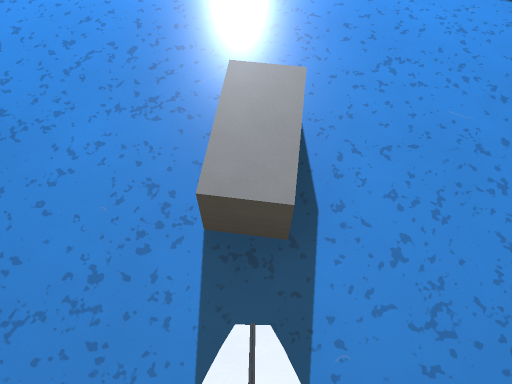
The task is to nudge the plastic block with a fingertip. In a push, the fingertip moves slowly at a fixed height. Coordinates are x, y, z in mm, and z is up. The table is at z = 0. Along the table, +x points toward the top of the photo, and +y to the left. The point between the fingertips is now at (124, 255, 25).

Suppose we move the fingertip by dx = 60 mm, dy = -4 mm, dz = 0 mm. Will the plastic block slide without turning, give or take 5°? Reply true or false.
true

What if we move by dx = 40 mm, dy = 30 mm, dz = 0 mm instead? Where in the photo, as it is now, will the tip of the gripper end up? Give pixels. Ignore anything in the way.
(174, 229)
